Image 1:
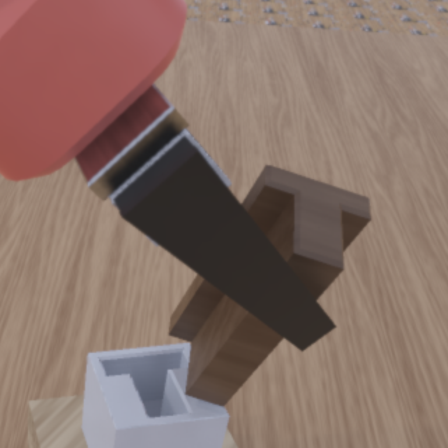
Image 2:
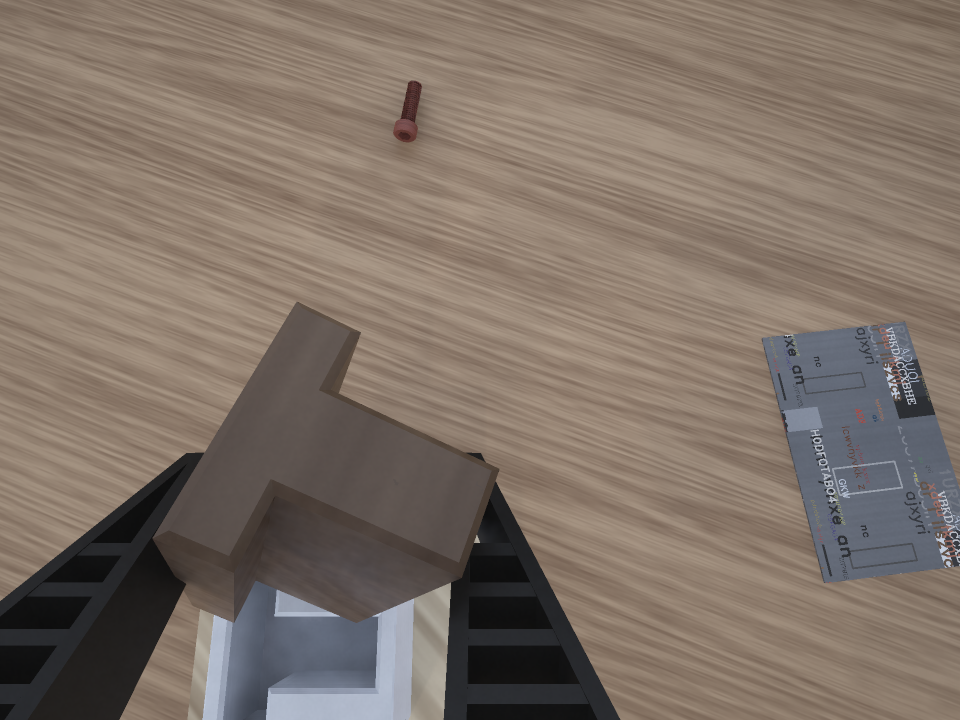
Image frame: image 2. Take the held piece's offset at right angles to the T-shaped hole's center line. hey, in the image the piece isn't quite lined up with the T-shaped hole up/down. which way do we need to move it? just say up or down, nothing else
down

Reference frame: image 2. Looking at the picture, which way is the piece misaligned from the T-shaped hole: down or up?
Up

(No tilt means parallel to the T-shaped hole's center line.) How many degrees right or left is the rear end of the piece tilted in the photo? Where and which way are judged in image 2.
18.5° right.

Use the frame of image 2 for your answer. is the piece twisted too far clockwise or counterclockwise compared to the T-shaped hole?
clockwise

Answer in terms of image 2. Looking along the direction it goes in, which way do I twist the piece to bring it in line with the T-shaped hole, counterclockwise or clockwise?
Twist it 21.3° counterclockwise.

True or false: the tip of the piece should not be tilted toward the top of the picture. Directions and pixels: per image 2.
False
